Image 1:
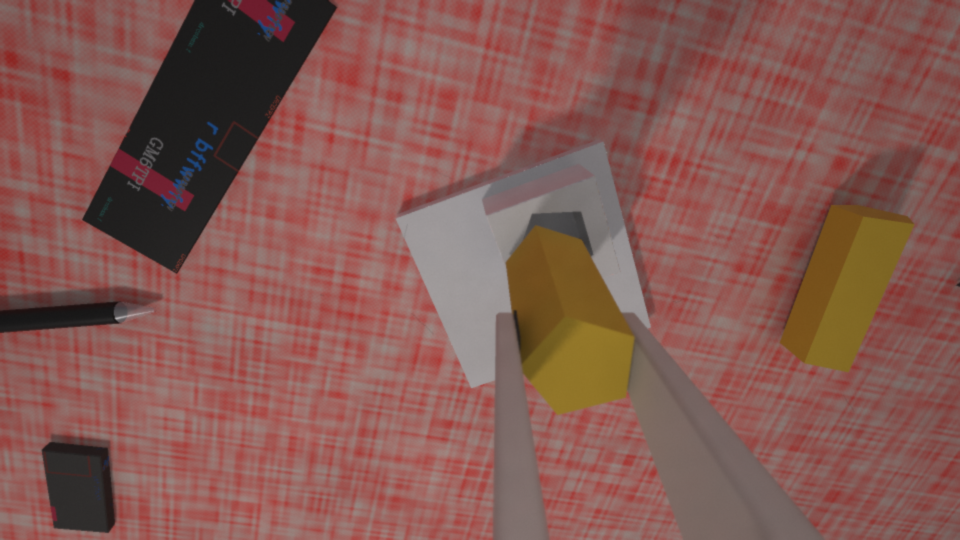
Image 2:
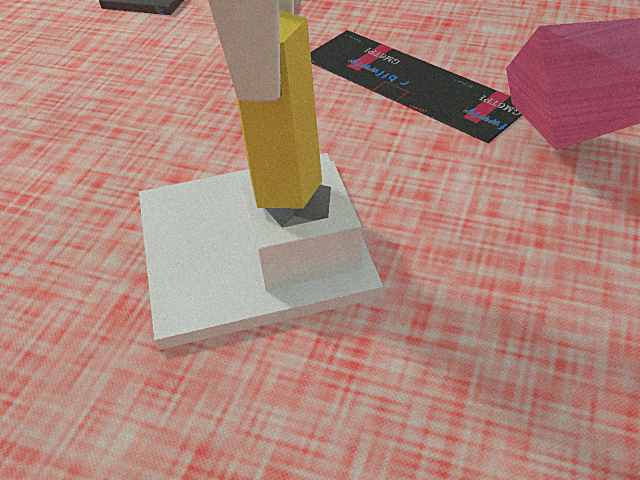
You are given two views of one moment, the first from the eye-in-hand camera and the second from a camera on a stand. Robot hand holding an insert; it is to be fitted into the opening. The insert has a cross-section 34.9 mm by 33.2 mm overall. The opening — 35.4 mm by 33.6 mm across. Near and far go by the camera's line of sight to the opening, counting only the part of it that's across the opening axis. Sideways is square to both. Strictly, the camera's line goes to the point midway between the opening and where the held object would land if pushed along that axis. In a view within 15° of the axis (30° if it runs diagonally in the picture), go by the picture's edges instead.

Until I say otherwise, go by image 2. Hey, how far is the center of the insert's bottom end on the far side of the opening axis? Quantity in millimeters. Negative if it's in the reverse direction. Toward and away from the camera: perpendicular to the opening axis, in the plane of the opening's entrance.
5.9

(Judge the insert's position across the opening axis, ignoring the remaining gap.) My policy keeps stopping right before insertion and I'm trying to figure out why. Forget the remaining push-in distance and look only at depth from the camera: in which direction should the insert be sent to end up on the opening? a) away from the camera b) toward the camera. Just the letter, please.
b

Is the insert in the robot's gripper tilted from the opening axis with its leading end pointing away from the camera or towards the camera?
towards

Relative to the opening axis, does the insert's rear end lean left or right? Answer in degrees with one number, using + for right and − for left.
0

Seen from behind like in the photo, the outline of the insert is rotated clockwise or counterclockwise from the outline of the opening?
clockwise

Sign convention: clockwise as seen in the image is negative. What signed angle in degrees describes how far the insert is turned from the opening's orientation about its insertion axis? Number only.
-20
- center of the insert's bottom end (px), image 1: (546, 262)
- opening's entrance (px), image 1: (555, 244)
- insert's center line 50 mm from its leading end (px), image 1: (563, 316)
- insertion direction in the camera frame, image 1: [-0.06, -0.38, 0.92]
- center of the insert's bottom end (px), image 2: (284, 188)
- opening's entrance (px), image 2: (298, 202)
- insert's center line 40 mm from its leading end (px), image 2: (274, 116)
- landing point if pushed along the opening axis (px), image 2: (285, 195)
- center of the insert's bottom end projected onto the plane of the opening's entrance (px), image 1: (544, 258)
